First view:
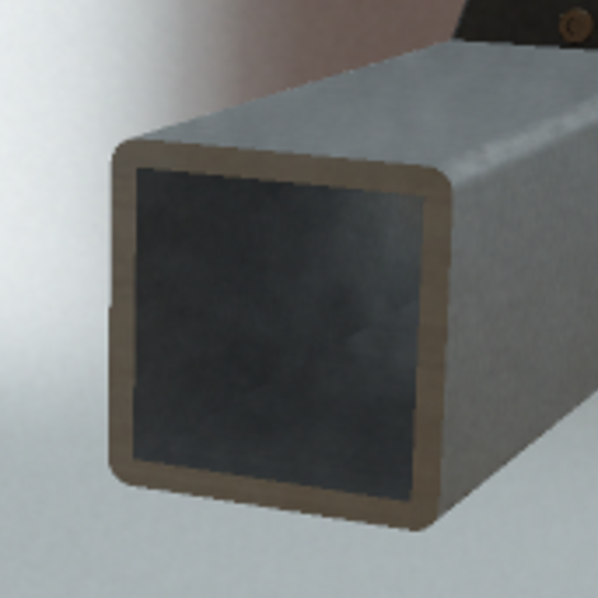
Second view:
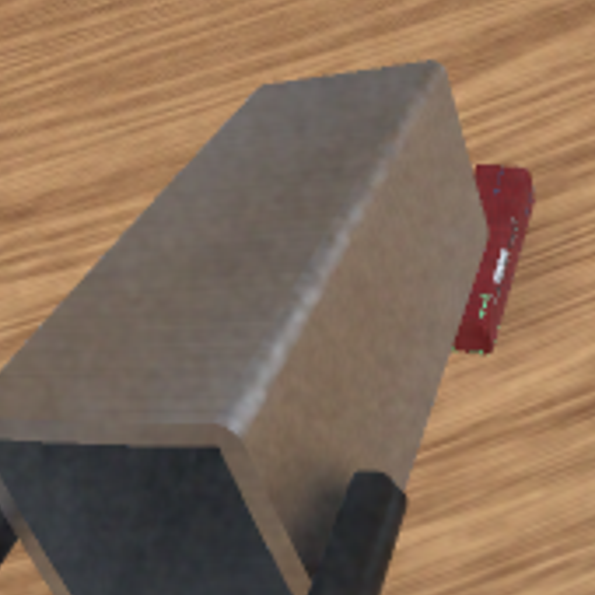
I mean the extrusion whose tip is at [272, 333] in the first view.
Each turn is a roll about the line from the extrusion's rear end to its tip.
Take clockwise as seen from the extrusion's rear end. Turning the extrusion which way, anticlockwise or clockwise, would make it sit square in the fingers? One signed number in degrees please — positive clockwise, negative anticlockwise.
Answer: 7
